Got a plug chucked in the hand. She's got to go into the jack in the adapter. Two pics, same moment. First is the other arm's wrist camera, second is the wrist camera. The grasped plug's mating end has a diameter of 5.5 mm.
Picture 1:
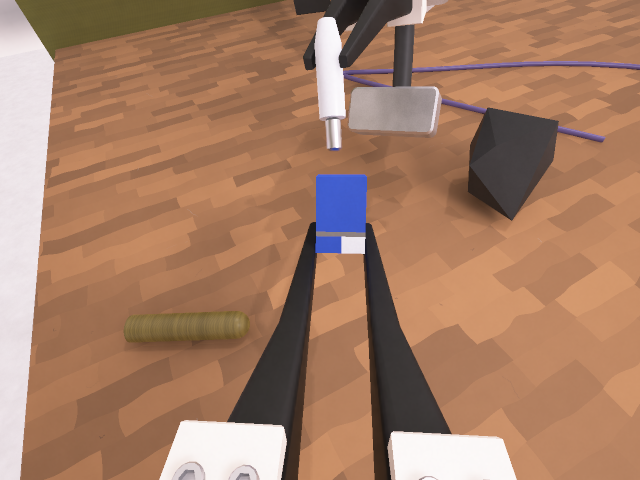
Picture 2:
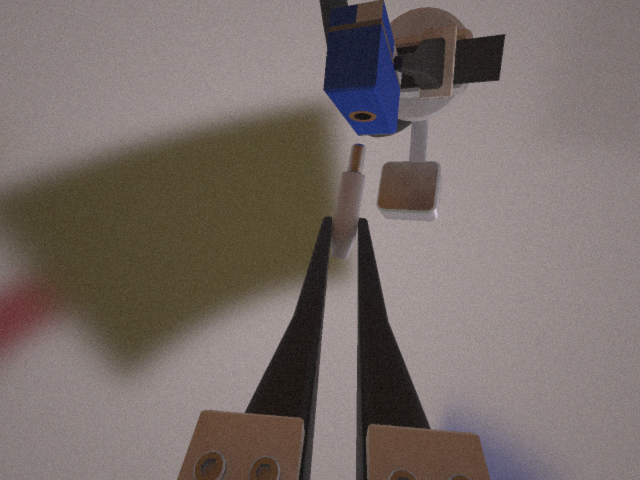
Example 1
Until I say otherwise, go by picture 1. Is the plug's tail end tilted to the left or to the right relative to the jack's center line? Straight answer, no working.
left
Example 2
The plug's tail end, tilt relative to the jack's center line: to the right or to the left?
left
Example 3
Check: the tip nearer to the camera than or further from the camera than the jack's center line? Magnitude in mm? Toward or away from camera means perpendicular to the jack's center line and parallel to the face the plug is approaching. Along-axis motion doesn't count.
nearer, 5.8 mm
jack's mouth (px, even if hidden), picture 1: [339, 175]
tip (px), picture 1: [334, 151]
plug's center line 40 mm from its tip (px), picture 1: [326, 27]
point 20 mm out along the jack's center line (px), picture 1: [340, 118]
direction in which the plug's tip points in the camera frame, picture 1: [0.07, 0.99, 0.15]
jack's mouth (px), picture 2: [362, 116]
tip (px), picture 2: [359, 145]
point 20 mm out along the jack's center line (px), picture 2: [357, 173]
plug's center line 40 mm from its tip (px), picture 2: [340, 252]
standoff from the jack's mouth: 8.2 mm
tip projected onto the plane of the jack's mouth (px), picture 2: [361, 122]
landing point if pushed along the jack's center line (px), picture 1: [334, 174]
